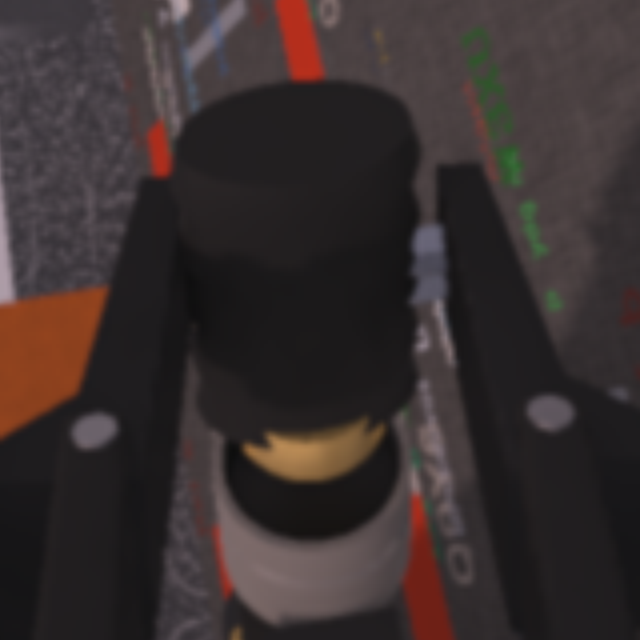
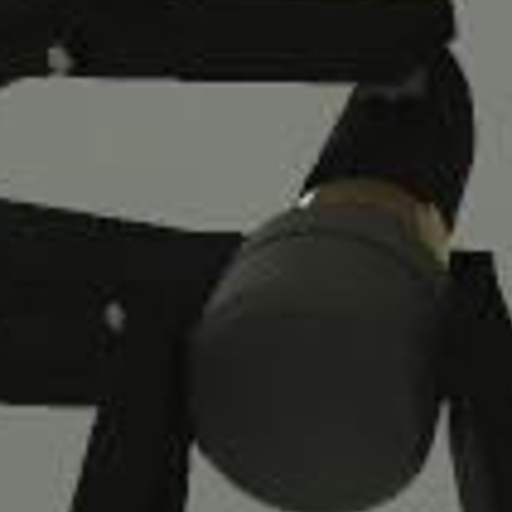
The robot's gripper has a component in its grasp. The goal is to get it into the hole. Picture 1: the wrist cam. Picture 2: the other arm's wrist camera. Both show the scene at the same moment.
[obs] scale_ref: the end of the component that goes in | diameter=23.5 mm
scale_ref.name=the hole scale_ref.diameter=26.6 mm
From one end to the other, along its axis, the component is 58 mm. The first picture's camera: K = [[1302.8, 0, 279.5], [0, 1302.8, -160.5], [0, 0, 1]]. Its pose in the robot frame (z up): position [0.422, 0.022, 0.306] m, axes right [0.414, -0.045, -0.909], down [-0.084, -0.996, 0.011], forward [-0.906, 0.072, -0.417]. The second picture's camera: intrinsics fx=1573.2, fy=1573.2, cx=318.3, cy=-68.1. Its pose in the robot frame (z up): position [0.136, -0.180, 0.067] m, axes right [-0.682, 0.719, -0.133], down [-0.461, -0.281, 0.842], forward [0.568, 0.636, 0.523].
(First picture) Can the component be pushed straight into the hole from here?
Yes. It's lined up and straight, so guide it straight in.
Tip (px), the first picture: (309, 413)
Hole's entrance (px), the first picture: (311, 454)
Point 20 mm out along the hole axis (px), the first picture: (307, 371)
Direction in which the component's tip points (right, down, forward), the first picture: [0.05, 0.86, 0.51]
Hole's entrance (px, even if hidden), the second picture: (341, 311)
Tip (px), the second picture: (355, 275)
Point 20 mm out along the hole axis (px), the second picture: (368, 243)
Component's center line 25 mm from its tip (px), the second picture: (385, 199)
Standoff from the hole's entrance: 10.2 mm
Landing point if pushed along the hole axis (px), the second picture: (341, 311)
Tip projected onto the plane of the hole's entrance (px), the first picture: (311, 454)
